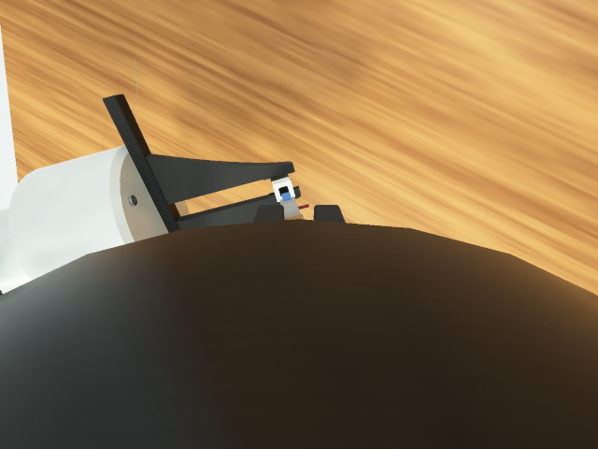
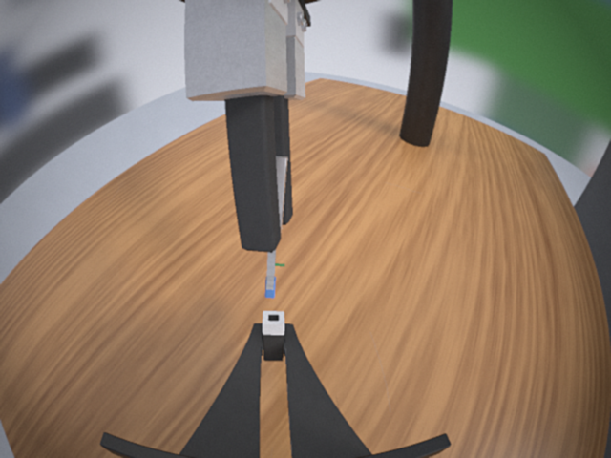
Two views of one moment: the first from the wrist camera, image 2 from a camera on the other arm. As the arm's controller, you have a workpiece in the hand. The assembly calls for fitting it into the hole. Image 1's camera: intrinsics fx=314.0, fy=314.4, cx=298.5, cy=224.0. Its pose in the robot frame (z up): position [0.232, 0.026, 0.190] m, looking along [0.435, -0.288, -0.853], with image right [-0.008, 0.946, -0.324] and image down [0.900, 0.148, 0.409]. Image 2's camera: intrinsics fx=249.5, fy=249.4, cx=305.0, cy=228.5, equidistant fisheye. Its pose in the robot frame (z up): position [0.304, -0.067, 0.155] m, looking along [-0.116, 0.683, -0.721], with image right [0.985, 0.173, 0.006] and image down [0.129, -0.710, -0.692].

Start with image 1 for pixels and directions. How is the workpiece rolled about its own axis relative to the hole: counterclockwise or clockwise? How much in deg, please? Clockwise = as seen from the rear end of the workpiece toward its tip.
Unclear from this view: probably between 19.0 degrees clockwise and 11.0 degrees counterclockwise. A closer look or another angle would help.
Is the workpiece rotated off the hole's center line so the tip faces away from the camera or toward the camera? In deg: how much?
toward, 1.3 degrees
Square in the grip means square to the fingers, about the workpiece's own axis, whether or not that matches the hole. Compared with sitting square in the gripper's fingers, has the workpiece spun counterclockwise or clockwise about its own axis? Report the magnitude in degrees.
Unclear from this view: probably between 6.0 degrees clockwise and 24.0 degrees counterclockwise. A closer look or another angle would help.
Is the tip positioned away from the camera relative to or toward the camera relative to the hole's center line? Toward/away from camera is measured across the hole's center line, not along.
toward
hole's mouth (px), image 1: (284, 191)
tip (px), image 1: (286, 196)
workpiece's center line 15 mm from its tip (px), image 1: (290, 210)
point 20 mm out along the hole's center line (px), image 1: (289, 206)
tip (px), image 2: (270, 295)
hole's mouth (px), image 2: (273, 317)
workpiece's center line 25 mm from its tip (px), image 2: (272, 238)
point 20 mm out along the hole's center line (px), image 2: (274, 277)
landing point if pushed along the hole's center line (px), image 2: (269, 317)
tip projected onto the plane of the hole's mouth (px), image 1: (283, 188)
